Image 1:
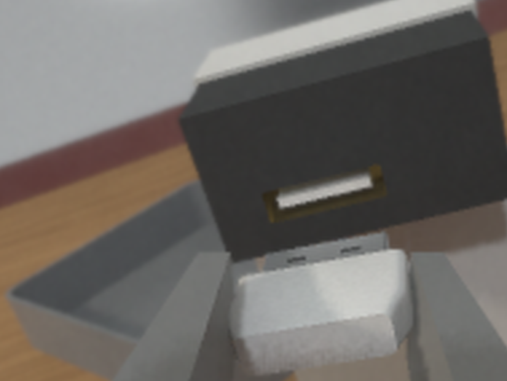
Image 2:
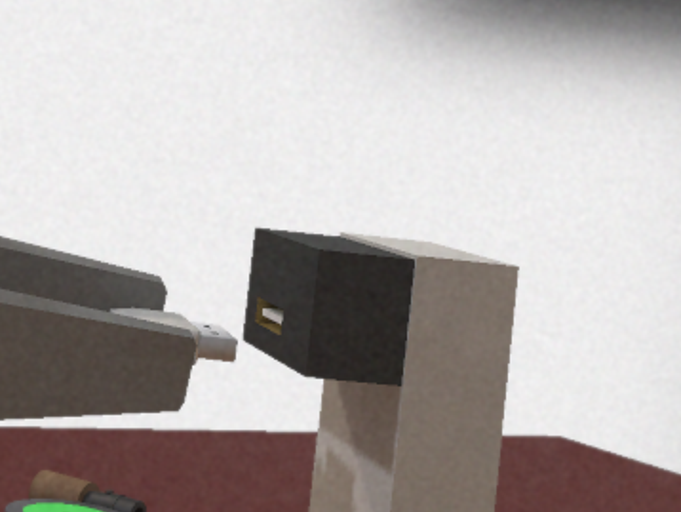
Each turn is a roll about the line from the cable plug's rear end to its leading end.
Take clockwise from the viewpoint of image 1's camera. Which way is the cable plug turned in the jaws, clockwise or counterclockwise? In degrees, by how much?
counterclockwise, 14°
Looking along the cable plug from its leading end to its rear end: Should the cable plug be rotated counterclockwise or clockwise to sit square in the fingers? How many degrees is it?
counterclockwise, 14°
